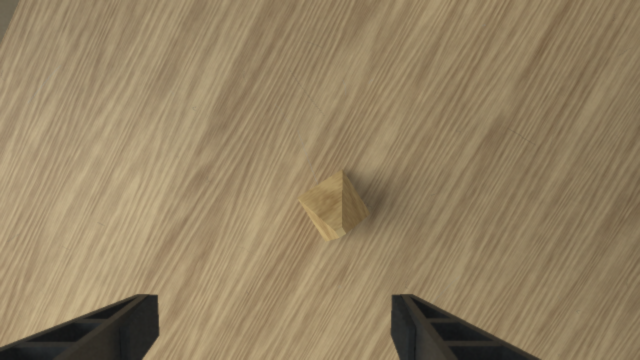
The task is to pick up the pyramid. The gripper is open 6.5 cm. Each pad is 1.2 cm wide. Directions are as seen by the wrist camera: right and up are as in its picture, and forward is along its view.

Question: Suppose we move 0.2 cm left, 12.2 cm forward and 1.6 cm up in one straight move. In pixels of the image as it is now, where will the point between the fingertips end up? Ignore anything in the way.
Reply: [293, 219]

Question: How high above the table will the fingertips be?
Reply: 1.3 cm

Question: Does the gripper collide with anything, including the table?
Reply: Yes.
